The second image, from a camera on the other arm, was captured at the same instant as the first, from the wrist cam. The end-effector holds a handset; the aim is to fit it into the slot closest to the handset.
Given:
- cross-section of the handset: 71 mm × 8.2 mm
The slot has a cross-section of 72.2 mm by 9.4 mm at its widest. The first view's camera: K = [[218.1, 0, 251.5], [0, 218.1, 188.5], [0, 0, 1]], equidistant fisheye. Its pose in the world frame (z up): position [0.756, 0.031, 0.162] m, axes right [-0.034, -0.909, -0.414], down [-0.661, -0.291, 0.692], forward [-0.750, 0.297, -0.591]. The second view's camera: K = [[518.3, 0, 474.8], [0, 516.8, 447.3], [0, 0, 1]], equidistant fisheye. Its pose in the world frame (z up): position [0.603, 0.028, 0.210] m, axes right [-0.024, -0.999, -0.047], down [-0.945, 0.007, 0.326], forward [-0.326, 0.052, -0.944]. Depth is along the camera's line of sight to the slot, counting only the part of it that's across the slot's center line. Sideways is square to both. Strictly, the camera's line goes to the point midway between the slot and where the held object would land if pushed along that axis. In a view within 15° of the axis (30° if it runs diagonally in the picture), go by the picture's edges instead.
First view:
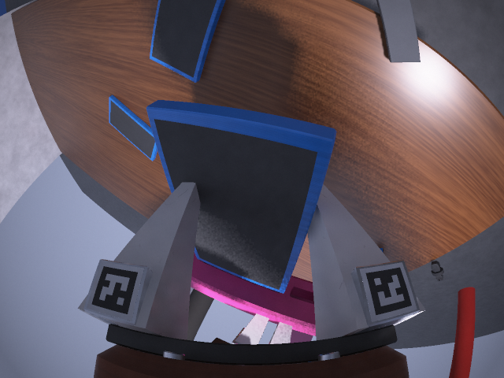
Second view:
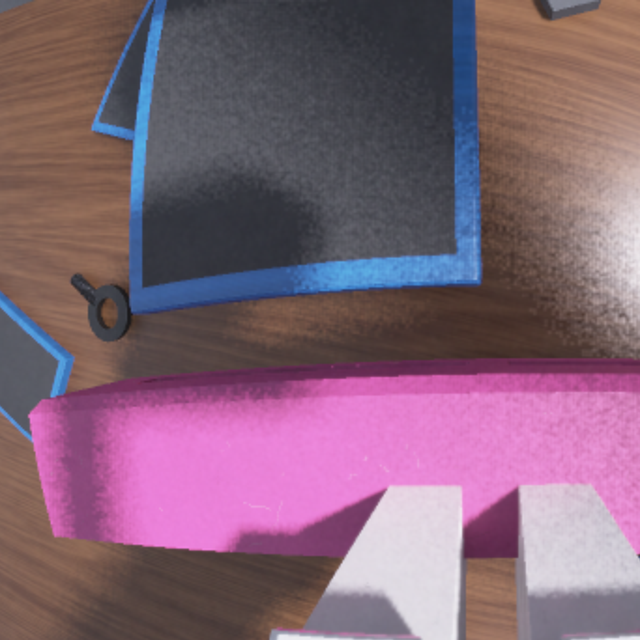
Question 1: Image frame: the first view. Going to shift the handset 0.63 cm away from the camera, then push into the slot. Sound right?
Yes. It's already straight, so go ahead.
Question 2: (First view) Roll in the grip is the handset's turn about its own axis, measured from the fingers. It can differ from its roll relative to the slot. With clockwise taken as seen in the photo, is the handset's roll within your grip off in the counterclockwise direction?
No
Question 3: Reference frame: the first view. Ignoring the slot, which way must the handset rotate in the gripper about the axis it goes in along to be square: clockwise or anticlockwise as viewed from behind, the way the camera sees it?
anticlockwise
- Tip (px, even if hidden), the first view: (240, 272)
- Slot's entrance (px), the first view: (239, 272)
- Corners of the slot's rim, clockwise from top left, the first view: (204, 251), (284, 283), (280, 293), (198, 260)
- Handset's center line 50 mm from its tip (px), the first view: (236, 235)
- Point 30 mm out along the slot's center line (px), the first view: (238, 255)
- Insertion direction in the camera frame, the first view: [0.00, 0.72, 0.70]
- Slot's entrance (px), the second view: (288, 370)
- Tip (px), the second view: (289, 295)
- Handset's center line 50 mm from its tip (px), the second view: (294, 56)
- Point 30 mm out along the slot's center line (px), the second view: (283, 221)
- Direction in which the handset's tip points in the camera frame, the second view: [0.02, 0.97, 0.24]
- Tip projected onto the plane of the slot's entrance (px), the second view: (293, 372)
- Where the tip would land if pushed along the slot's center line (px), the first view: (240, 279)
